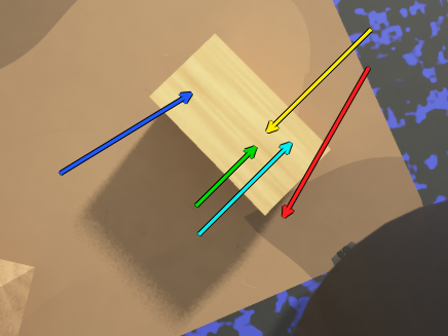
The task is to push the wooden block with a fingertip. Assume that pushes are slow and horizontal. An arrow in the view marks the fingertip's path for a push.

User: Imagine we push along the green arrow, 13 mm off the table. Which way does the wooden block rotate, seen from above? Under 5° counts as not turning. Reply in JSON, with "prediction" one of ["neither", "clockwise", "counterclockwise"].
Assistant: {"prediction": "counterclockwise"}
